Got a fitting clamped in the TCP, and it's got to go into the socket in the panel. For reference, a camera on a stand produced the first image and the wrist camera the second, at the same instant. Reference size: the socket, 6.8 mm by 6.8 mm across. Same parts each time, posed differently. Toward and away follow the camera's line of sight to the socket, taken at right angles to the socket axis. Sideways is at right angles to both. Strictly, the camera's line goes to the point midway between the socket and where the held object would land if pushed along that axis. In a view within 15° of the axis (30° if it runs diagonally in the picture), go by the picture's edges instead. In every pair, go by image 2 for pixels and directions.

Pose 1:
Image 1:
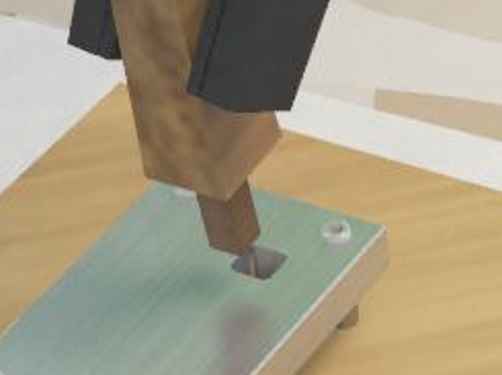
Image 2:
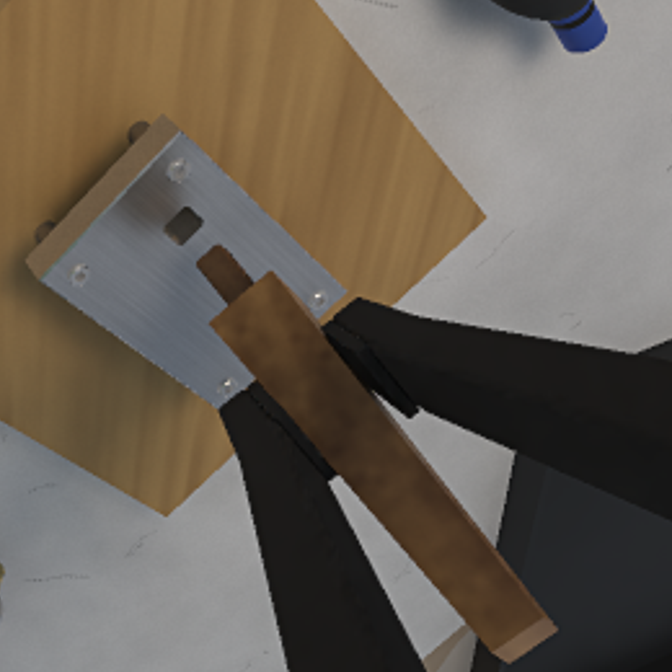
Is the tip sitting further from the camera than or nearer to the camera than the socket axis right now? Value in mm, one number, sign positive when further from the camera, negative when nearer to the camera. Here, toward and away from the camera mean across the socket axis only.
4.8

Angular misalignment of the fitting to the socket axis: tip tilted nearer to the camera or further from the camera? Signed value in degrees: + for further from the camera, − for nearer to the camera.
-7

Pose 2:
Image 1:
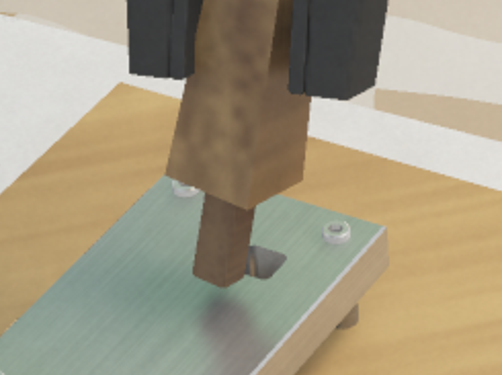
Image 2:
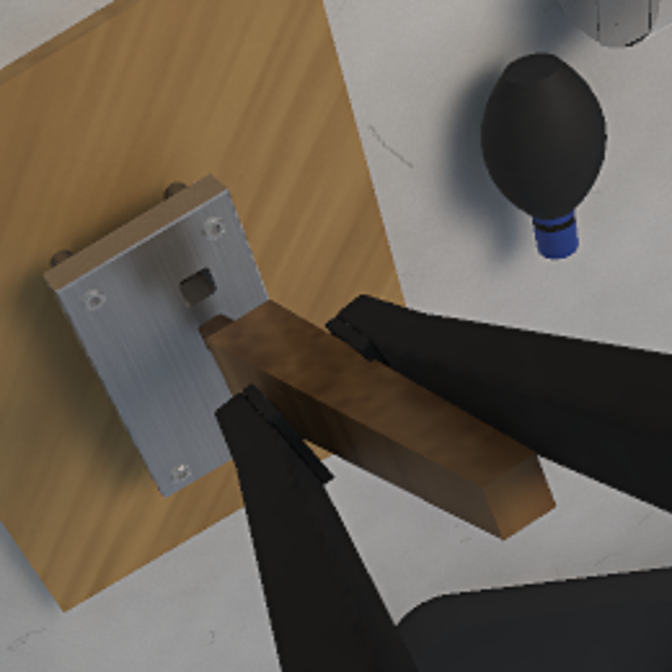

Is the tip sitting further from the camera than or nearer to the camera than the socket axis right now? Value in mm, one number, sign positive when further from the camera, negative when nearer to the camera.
8.5

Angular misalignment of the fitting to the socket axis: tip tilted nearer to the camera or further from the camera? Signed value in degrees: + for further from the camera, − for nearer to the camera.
14

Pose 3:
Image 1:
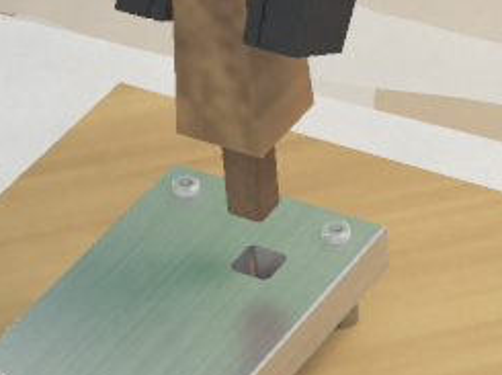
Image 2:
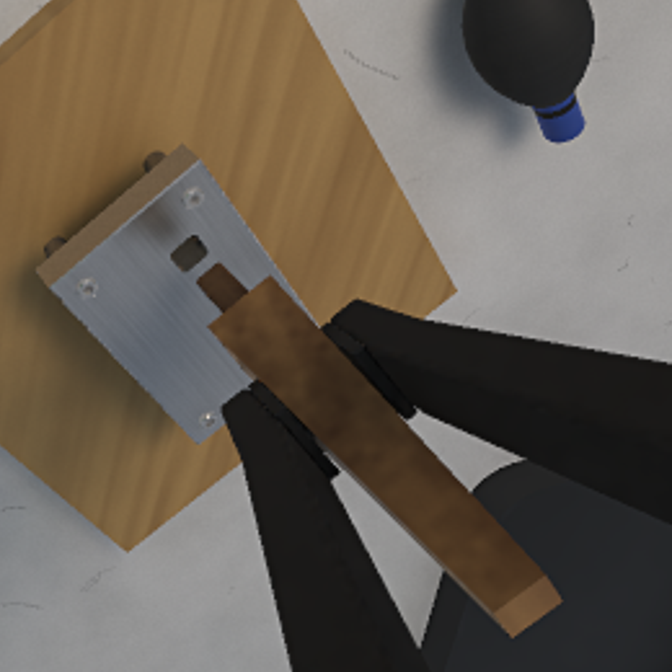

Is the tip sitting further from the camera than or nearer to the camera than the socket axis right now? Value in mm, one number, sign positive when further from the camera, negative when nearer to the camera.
0.0

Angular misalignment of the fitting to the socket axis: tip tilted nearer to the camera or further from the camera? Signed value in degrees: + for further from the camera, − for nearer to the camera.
0

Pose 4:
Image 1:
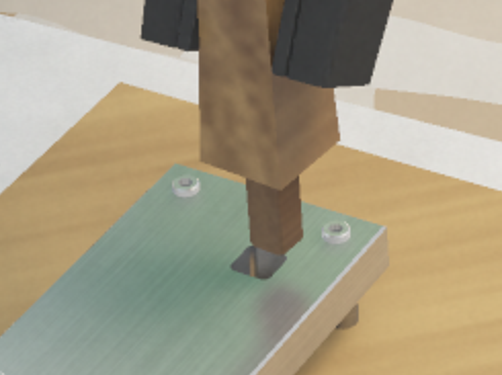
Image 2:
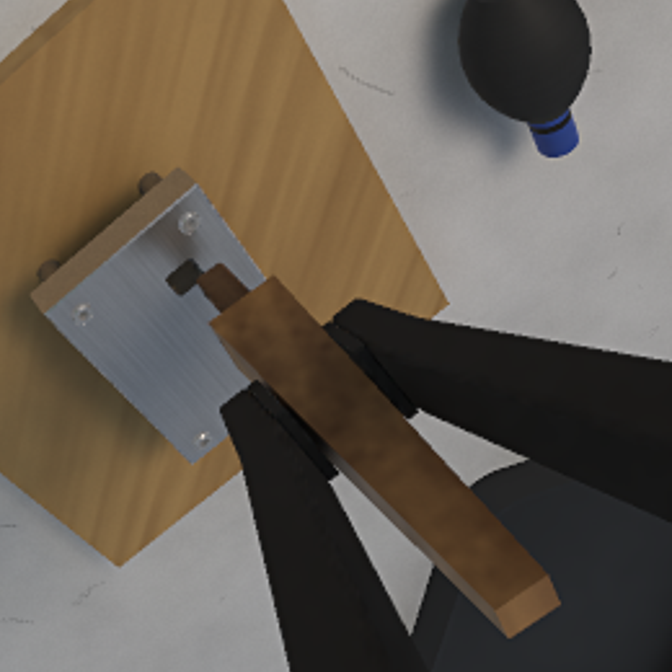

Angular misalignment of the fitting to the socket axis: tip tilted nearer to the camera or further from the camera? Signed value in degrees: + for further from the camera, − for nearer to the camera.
2
